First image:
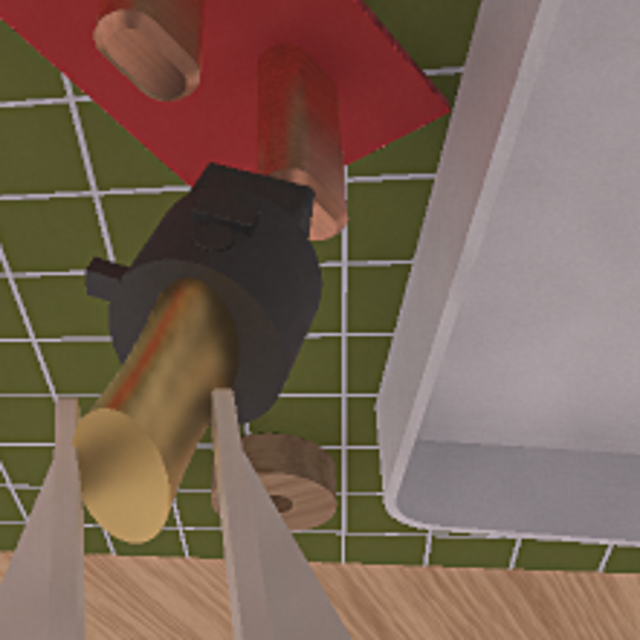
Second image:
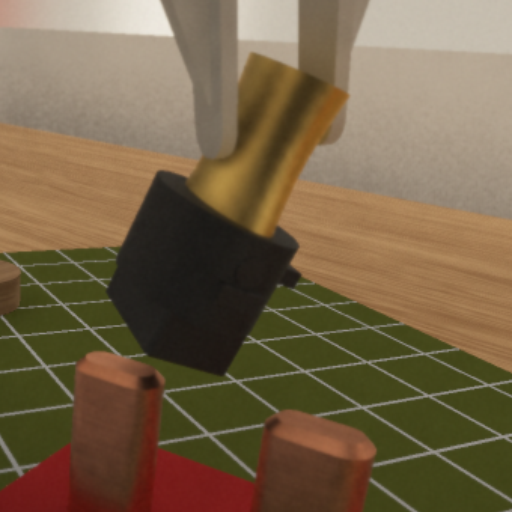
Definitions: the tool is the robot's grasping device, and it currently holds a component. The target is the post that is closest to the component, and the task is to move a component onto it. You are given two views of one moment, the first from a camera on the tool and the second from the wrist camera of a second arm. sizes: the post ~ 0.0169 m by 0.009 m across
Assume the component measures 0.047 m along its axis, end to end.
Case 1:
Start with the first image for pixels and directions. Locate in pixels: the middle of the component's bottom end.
[254, 238]
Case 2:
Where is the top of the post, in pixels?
[303, 213]
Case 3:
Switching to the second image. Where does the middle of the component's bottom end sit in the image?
[161, 332]
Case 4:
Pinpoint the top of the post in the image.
[120, 363]
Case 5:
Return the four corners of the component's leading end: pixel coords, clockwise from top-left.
[103, 290], [174, 312], [226, 378], [145, 356]
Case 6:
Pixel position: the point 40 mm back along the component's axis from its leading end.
[274, 117]
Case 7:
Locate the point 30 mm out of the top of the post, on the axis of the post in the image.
[134, 192]
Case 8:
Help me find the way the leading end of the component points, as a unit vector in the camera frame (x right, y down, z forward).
[-0.41, 0.84, 0.35]
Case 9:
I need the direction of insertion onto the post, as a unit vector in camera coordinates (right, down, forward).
[-0.06, 0.93, 0.36]
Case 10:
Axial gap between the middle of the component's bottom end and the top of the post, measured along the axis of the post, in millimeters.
5.5 mm
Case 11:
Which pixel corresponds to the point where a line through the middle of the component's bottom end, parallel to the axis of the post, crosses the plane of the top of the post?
[158, 360]
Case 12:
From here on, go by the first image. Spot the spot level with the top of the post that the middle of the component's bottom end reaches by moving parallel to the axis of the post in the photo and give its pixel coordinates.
[254, 211]
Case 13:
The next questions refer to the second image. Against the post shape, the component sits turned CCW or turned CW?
CW
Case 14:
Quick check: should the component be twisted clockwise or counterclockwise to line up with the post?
counterclockwise
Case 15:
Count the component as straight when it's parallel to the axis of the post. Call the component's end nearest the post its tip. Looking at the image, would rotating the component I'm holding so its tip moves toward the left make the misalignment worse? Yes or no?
Yes
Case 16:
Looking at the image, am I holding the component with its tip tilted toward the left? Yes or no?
Yes
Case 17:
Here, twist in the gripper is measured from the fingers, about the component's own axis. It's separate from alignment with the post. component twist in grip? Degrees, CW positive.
+3°
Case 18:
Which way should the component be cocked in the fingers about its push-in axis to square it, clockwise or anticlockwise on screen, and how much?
anticlockwise, 3°
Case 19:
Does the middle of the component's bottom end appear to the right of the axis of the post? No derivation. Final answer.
yes
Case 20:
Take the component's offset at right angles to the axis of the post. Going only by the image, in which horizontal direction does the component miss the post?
Rightward
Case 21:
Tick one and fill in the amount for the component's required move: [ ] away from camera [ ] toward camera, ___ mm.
Toward camera, 2.7 mm
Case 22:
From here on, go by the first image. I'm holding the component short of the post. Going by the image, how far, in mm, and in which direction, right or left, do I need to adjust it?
7.2 mm, right
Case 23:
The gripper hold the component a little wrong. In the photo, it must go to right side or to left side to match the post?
Right side
